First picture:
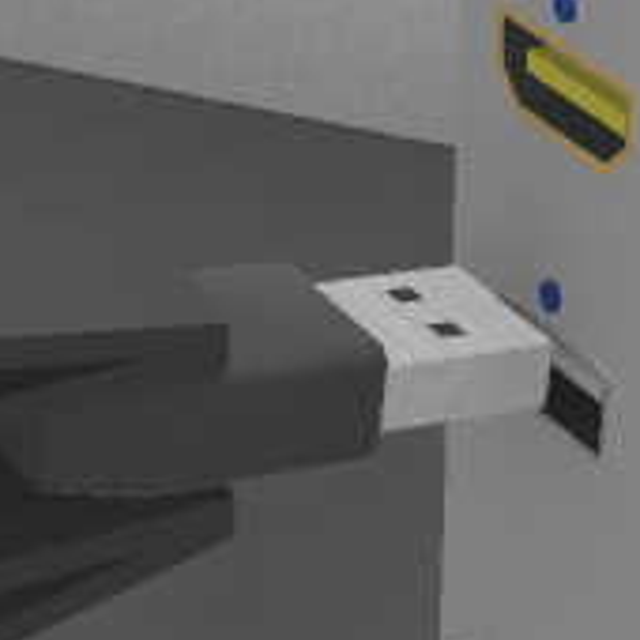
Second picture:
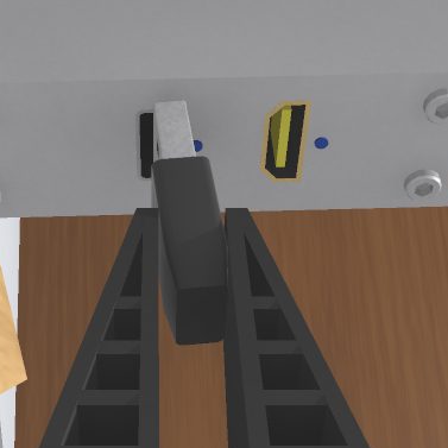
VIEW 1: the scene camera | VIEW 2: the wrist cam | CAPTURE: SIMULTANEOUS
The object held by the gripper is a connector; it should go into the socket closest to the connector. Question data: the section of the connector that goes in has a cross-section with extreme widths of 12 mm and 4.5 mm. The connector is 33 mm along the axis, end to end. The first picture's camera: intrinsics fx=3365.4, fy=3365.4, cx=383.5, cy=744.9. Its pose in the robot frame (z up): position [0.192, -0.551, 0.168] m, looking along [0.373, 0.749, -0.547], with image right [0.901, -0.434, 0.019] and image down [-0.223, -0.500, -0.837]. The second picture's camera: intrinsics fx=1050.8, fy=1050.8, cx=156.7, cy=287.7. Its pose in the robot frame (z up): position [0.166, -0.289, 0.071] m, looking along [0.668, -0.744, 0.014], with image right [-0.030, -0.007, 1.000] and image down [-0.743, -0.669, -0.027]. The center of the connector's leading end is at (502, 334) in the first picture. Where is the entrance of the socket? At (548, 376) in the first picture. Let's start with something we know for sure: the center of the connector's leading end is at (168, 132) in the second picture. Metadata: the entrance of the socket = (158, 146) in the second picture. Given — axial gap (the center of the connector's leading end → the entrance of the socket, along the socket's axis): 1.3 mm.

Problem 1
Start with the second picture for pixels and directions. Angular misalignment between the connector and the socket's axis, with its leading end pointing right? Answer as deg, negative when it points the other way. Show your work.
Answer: Leading end at (168, 132)
30 mm back along its center line: (197, 296)
If it were straight, that would be at (177, 296)
The difference has a component of 19.9 px right
At about 8.05 px/mm, that's 19.9 / 8.05 = 2.5 mm
Its tail end leans asin(2.5 / 30) = 5° that way, so its leading end points left
Final answer: -5
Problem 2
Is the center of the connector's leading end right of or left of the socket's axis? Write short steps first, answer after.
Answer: Leading end at (168, 132), socket at (158, 146)
Gap along the axis ≈ 1.3 mm
Pushed straight in, it lands at (168, 126)
Its miss has a component of 11.1 px right
Scale that way ≈ 6.93 px/mm
Offset = 11.1 / 6.93 = 1.6 mm
Final answer: Right
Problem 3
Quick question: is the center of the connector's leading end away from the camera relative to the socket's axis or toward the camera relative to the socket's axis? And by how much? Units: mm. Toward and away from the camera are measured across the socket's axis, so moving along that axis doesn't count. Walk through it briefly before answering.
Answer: The second picture: leading end at (168, 132), socket at (158, 146)
The first picture: leading end at (502, 334), socket at (548, 376)
Let g be the gap along the axis, d the offset away from the second picture's camera, and s the offset to the right in the second picture
s ≈ 1.6 mm
In the second picture it looks -1.8 mm out along the axis: 0.68 g + 0.74 d - 0.01 s = -1.8
In the first picture it looks 2.3 mm out along the axis: 0.88 g - 0.41 d - 0.23 s = 2.3
Solving: g = 1.3 mm, d = -3.6 mm
Final answer: 3.6 mm toward
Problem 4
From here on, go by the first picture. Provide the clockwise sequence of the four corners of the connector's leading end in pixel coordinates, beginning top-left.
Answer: (458, 263), (556, 341), (547, 408), (450, 328)
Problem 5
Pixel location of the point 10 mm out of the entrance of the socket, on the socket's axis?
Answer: (405, 409)
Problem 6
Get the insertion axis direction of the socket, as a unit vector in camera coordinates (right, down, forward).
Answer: [0.88, -0.24, 0.40]
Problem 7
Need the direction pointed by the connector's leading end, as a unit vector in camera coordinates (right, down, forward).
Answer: [0.87, -0.18, 0.45]
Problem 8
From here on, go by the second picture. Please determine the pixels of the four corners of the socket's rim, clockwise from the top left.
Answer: (139, 112), (176, 112), (176, 177), (140, 178)
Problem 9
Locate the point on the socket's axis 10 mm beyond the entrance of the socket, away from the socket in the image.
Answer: (160, 195)
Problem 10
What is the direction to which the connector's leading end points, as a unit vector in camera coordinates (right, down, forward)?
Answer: [-0.11, -0.77, 0.63]
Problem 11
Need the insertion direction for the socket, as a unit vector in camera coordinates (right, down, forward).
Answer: [-0.03, -0.77, 0.64]
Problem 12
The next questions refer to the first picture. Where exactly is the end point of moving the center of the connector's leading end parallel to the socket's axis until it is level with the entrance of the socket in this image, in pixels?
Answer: (520, 330)
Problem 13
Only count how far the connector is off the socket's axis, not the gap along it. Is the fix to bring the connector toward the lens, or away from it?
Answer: Toward the lens, 2.4 mm.
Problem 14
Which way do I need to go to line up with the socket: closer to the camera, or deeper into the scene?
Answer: Closer to the camera.
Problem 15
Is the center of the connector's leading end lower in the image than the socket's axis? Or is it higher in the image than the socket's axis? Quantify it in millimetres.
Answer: 3.1 mm higher
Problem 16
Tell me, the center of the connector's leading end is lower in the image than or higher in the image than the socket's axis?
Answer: Higher
